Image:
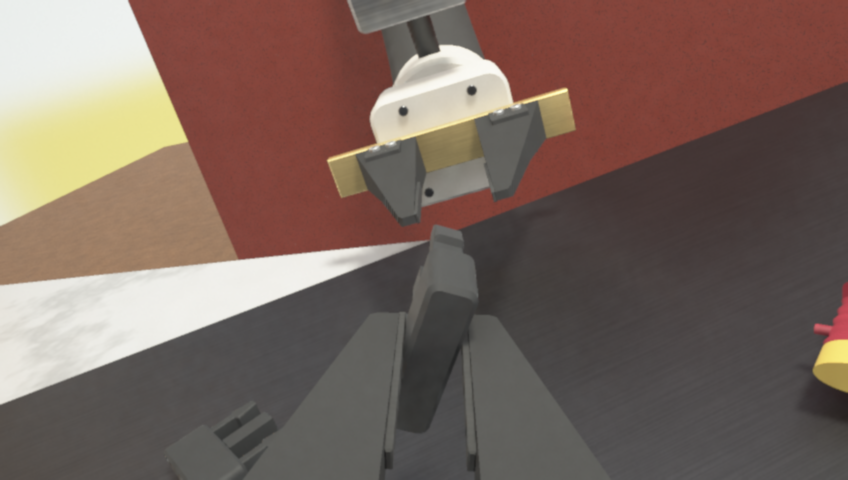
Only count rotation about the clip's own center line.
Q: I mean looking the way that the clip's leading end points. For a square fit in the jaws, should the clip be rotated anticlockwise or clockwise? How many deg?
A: Anticlockwise, 16 degrees
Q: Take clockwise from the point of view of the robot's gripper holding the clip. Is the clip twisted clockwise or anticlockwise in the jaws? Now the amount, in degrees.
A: Clockwise, 16 degrees
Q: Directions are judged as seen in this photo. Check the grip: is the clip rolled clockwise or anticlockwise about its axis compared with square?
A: Clockwise
